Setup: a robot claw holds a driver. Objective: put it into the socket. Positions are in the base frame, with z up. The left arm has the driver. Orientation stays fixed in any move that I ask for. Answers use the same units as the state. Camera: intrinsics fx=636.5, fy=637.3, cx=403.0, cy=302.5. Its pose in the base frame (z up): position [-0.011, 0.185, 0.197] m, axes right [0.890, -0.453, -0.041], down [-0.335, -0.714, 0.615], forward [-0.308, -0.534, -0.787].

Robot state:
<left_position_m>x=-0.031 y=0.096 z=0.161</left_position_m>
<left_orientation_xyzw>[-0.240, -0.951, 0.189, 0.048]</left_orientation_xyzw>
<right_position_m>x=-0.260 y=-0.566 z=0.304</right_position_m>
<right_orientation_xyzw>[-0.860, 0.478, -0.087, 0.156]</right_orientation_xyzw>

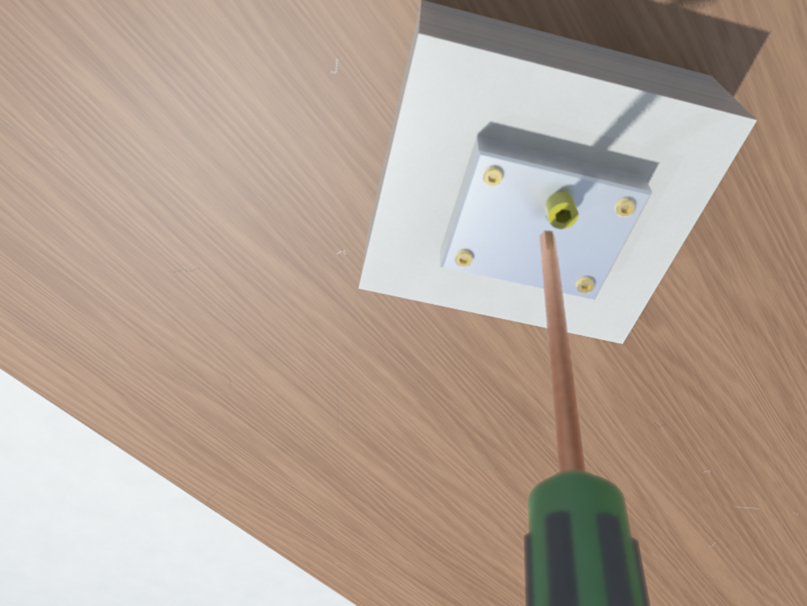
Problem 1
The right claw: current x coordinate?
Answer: -0.260
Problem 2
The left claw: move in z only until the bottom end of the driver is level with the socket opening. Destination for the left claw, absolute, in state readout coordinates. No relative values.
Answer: x=-0.031 y=0.096 z=0.161
